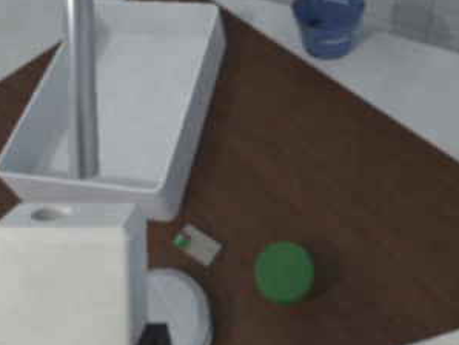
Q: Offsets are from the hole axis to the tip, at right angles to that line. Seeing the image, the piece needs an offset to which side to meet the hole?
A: The left
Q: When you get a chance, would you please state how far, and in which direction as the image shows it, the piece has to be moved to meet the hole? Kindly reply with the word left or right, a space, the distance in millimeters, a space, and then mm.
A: left 7.2 mm
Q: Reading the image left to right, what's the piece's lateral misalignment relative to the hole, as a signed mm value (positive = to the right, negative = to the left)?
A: +7.2 mm
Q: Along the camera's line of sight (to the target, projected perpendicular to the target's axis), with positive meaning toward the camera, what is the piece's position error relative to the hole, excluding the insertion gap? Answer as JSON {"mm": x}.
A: {"mm": 3.6}
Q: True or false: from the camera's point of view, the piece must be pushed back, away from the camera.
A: True
